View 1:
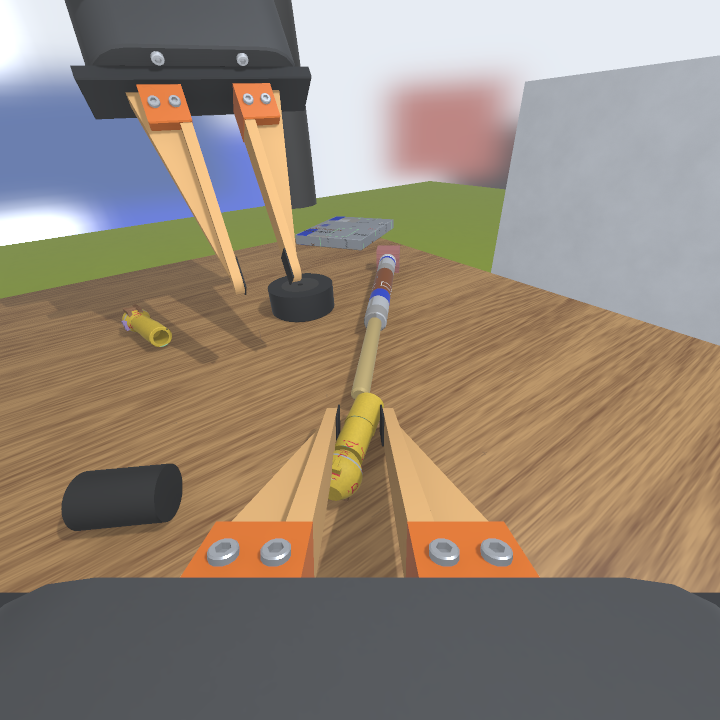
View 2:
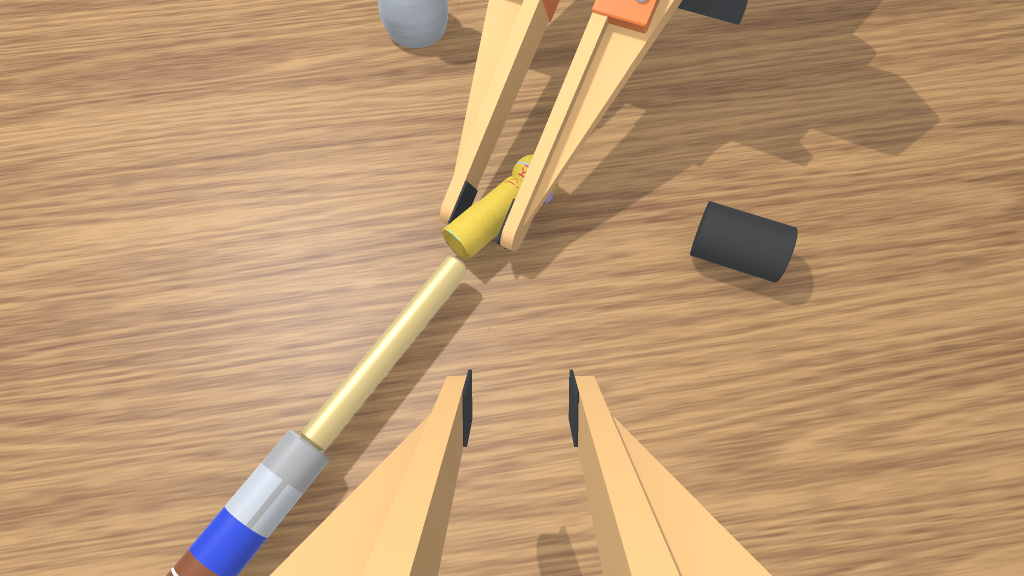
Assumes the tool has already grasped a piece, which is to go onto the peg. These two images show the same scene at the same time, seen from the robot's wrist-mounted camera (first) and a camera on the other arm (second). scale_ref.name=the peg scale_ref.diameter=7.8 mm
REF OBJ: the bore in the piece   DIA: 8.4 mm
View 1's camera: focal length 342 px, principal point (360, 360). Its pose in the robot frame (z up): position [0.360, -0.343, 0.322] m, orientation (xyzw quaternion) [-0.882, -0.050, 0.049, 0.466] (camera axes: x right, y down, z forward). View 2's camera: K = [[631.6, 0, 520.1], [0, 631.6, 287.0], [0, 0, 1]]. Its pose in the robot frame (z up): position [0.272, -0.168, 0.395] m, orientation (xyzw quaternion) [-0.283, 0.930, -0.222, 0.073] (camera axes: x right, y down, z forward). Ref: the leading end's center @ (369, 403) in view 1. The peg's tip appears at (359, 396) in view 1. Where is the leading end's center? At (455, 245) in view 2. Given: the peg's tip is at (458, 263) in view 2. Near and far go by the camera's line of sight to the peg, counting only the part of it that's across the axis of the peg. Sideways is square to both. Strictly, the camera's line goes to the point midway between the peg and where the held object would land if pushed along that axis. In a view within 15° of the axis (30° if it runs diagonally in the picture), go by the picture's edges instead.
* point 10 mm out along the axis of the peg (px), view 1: (356, 412)
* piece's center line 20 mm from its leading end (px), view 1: (354, 439)
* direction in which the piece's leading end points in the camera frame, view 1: [0.31, -0.55, 0.77]
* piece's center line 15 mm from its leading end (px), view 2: (490, 215)
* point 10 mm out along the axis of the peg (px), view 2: (478, 239)
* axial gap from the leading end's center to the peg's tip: 4.4 mm
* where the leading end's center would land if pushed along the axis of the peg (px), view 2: (446, 255)
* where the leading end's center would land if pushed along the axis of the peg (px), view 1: (371, 396)
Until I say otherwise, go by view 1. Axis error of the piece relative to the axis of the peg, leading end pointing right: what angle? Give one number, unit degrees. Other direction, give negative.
10
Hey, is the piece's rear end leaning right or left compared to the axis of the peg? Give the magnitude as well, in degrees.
10 degrees left
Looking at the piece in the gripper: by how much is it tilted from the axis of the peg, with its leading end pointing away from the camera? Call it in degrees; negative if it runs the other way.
-3
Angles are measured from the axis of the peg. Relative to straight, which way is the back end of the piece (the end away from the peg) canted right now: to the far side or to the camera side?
Far side
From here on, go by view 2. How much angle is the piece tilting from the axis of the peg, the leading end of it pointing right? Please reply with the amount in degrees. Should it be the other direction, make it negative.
-10
